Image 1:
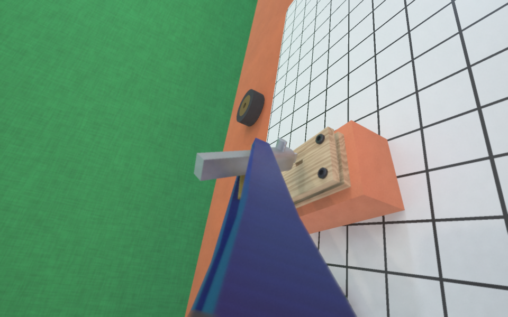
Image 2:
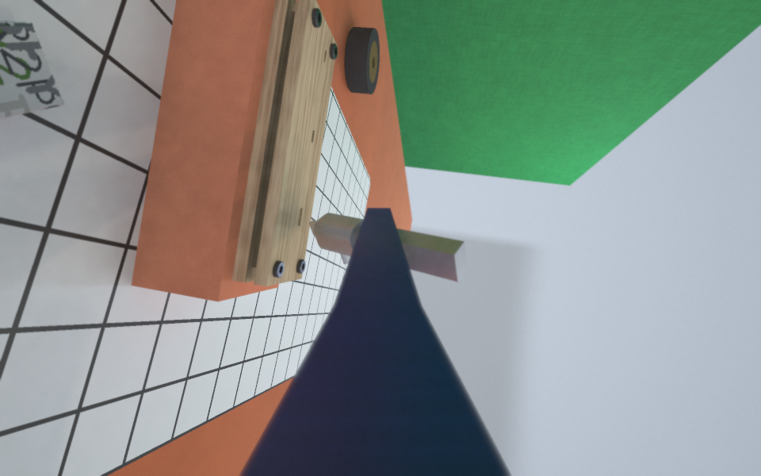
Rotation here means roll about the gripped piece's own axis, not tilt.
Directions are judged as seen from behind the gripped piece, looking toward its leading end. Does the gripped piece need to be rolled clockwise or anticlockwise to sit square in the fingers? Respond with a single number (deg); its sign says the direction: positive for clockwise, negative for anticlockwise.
12

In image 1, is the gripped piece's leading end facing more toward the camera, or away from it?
Away

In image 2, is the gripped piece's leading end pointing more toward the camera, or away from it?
Away
